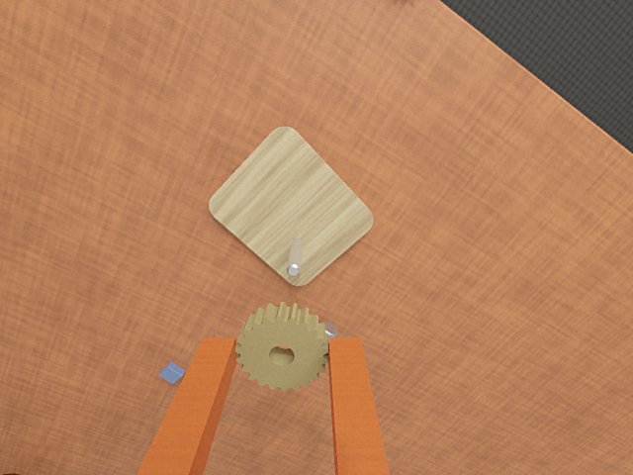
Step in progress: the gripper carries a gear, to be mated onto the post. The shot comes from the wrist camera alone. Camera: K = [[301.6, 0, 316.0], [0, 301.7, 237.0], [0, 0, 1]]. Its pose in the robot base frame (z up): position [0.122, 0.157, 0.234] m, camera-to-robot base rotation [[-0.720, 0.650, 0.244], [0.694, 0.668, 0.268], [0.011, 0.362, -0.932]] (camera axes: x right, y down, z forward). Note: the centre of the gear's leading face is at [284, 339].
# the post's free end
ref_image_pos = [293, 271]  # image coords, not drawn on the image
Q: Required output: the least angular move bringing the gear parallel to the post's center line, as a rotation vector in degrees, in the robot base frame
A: [-2, -2, 0]

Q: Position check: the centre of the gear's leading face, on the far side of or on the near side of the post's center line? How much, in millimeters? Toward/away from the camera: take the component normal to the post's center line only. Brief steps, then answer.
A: Leading end at [284, 339], post at [293, 271]
Gap along the axis ≈ 64.0 mm
Pushed straight on, it lands at [293, 273]
Its miss has a component of 2.2 px to the far side
Scale that way ≈ 1.35 px/mm
Offset = 2.2 / 1.35 = 1.6 mm
So: 1.6 mm to the far side

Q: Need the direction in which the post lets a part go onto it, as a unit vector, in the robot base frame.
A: [0.00, 0.00, -1.00]

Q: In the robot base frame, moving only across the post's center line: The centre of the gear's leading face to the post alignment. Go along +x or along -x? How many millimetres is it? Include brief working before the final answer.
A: Move right ≈ -0.2 mm, along [-0.61, 0.79, 0.00]
Move to the far side ≈ -1.6 mm, along [0.79, 0.61, 0.00]
x: -0.2 × -0.61 + -1.6 × 0.79 = -1.1 mm
So: 1.1 mm -x

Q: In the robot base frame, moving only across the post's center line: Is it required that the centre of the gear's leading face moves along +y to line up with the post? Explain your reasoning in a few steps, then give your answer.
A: Move right ≈ -0.2 mm, along [-0.61, 0.79, 0.00]
Move to the far side ≈ -1.6 mm, along [0.79, 0.61, 0.00]
y: -0.2 × 0.79 + -1.6 × 0.61 = -1.1 mm
So: No
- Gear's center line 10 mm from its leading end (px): [282, 354]
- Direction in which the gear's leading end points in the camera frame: [0.03, -0.36, 0.93]
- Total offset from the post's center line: 1.7 mm
